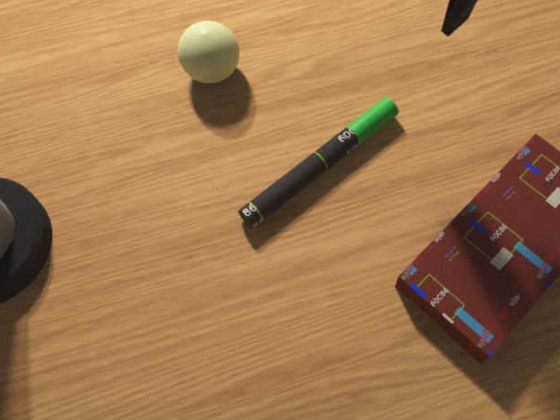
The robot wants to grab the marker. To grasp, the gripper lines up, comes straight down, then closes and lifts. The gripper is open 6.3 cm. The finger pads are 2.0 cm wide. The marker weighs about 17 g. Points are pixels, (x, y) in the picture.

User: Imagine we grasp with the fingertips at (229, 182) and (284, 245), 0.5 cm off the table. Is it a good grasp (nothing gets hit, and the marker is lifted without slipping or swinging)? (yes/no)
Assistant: yes
